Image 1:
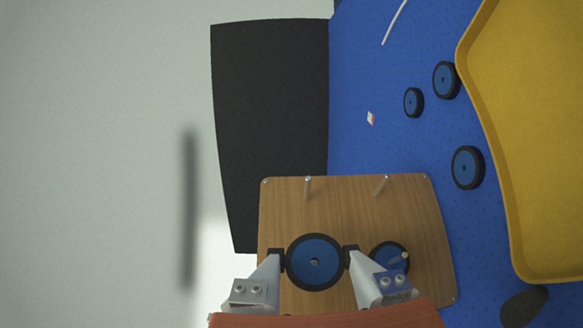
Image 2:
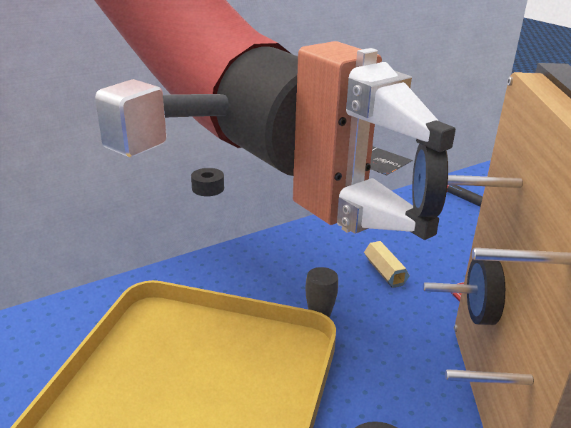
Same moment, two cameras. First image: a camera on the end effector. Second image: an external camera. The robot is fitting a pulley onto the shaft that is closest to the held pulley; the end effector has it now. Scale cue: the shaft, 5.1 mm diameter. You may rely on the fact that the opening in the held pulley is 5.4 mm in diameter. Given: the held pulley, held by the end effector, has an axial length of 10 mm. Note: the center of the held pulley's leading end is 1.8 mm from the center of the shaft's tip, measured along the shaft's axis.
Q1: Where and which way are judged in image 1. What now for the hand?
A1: It's lined up and straight, so guide it straight on.
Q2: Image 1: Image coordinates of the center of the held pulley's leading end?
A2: (313, 263)
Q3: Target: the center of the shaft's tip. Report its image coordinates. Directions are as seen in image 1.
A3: (313, 264)
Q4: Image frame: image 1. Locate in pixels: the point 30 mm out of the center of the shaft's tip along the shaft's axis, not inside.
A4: (317, 256)
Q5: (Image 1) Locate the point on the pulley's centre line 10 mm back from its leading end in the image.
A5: (315, 261)
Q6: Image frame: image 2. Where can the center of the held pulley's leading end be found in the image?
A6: (439, 179)
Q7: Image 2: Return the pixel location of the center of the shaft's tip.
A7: (442, 179)
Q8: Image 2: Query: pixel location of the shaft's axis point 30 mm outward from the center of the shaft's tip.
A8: (384, 176)
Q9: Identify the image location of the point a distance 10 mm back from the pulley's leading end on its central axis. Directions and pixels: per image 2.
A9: (419, 178)
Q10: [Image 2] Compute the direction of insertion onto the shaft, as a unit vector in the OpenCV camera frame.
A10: [1.00, 0.05, -0.04]
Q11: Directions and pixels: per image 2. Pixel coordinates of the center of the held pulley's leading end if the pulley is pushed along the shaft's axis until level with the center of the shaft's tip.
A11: (442, 179)
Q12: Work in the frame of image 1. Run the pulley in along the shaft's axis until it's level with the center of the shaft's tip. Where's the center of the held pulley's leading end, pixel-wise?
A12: (313, 264)
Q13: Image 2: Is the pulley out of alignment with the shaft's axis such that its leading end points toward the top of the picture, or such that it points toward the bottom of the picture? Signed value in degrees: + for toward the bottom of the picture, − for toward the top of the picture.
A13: 0
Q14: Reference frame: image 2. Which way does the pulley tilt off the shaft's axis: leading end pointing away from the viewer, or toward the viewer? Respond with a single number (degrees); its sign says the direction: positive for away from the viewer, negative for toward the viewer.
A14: 0
